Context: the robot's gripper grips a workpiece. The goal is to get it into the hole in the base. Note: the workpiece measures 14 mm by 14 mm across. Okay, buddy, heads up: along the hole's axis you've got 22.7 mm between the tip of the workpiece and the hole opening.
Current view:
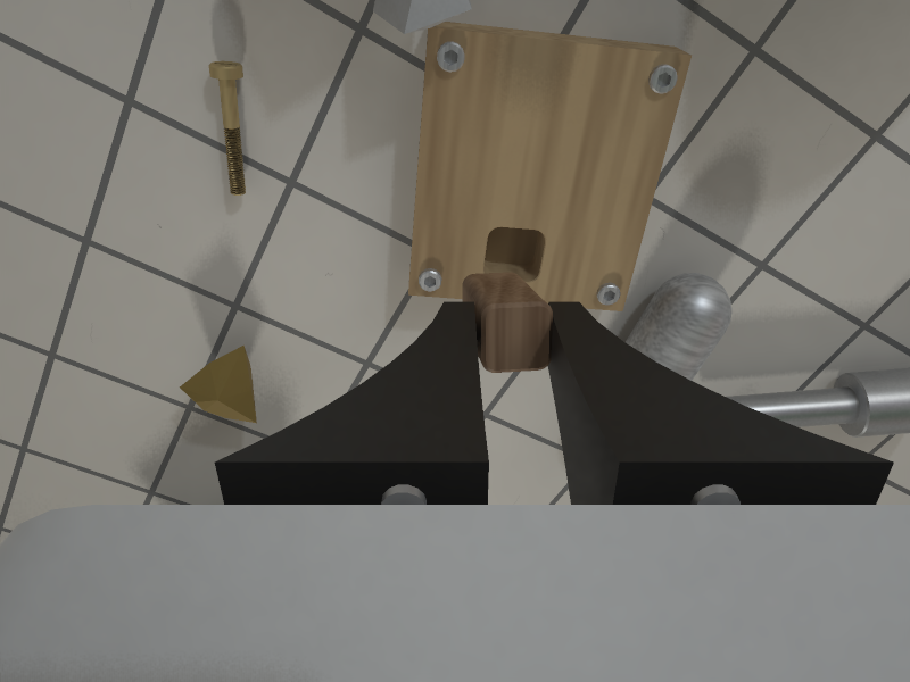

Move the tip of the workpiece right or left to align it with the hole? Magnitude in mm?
Right, 7.7 mm
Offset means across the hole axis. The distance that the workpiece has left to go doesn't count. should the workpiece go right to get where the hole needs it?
yes
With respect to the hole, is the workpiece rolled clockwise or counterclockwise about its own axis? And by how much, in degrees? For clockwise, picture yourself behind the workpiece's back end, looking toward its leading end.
Counterclockwise, 6°
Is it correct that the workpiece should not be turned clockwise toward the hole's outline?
No
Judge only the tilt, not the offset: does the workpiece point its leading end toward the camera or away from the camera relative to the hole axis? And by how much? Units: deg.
Away, 14°
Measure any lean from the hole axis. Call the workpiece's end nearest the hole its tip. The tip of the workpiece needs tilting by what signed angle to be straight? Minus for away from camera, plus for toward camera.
+14°
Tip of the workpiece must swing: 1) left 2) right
2
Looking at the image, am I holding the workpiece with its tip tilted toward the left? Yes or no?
Yes
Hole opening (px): (514, 255)
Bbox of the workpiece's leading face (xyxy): [465, 274, 517, 328]
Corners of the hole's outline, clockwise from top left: (489, 226), (547, 231), (537, 283), (482, 278)
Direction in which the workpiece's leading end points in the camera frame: [-0.11, -0.29, 0.95]
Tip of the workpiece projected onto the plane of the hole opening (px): (485, 260)
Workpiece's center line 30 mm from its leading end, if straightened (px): (502, 374)
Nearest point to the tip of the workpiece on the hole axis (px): (524, 296)
